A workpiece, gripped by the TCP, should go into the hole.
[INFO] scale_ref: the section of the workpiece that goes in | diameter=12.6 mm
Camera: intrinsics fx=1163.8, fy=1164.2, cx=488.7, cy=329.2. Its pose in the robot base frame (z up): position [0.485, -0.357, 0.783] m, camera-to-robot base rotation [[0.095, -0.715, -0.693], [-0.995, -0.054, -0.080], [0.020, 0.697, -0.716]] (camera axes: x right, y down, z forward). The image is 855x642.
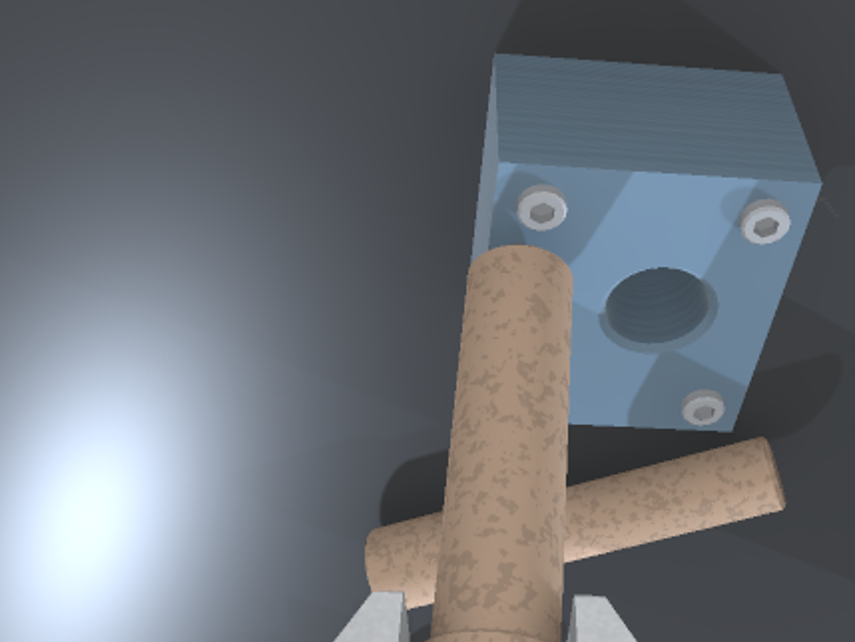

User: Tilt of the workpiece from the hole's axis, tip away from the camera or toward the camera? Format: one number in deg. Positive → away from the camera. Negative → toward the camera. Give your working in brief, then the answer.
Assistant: If it were straight, the workpiece would be seen about 42° from end-on
It's seen about 50° from end-on
Its rear end leans 50 - 42 = 8° away from the camera, so its tip points toward the camera
Answer: -8

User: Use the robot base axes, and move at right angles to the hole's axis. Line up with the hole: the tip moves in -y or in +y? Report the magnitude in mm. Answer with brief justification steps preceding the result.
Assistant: Move right ≈ 16.2 mm, along [0.24, -0.97, 0.00]
Move away from the camera ≈ 11.2 mm, along [-0.97, -0.24, 0.00]
y: 16.2 × -0.97 + 11.2 × -0.24 = -18.4 mm
Answer: -y, 18.4 mm

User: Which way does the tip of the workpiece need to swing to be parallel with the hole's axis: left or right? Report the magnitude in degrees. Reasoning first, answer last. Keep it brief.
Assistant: Tip at (520, 274)
30 mm back along its center line: (505, 496)
If it were straight, that would be at (532, 471)
The difference has a component of 32.2 px left
At about 9.71 px/mm, that's 32.2 / 9.71 = 3.3 mm
Its rear end leans asin(3.3 / 30) = 6° that way, so its tip points right
Answer: left, 6°

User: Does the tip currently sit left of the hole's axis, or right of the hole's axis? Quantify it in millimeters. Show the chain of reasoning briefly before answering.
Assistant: Tip at (520, 274), hole at (658, 311)
Gap along the axis ≈ 2.4 mm
Pushed straight in, it lands at (519, 261)
Its miss has a component of 131.0 px left
Scale that way ≈ 8.11 px/mm
Offset = 131.0 / 8.11 = 16.2 mm
Answer: left, 16.2 mm

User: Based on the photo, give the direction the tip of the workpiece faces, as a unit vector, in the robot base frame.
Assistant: [0.16, -0.07, -0.98]

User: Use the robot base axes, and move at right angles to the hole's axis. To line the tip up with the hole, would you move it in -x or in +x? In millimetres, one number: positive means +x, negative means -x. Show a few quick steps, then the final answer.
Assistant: Move right ≈ 16.2 mm, along [0.24, -0.97, 0.00]
Move away from the camera ≈ 11.2 mm, along [-0.97, -0.24, 0.00]
x: 16.2 × 0.24 + 11.2 × -0.97 = -7.0 mm
Answer: -7.0

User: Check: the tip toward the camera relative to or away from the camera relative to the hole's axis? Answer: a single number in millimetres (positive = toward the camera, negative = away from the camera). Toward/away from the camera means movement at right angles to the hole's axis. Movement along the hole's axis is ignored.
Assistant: 11.2

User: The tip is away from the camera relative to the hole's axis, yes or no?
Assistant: no

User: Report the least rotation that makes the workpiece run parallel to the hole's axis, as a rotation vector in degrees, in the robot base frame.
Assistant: [4, 9, 0]

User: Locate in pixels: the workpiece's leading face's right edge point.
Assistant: (566, 272)

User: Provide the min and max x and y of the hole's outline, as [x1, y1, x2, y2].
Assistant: [605, 272, 710, 348]

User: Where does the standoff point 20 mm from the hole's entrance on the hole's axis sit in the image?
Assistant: (679, 432)

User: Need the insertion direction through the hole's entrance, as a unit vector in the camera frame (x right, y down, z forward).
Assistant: [-0.02, -0.70, 0.72]

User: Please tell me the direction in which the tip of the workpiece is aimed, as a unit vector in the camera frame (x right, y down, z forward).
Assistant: [0.07, -0.80, 0.60]

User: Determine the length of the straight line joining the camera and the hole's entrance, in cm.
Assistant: 14.9 cm

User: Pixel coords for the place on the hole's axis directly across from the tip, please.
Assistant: (660, 324)
